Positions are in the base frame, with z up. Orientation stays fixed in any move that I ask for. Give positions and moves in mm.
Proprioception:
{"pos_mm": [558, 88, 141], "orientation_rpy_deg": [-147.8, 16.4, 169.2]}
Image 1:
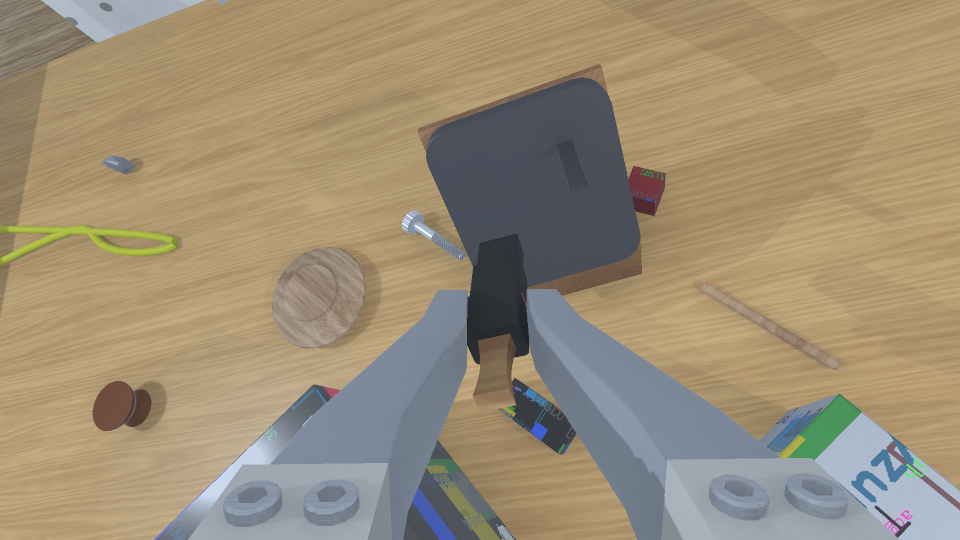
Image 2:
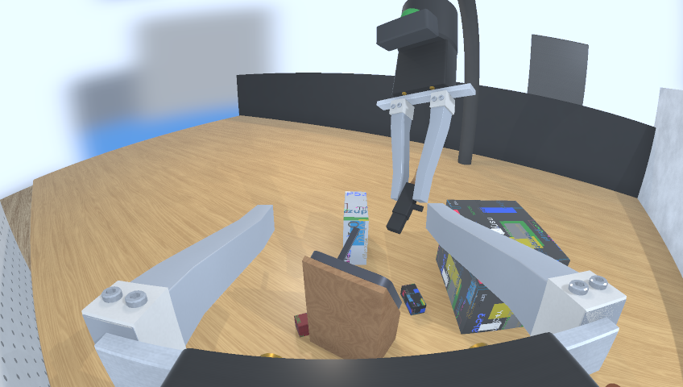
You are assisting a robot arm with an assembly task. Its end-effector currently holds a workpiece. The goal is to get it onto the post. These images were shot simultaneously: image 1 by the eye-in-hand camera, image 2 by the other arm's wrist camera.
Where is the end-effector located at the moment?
[558, 88, 141]
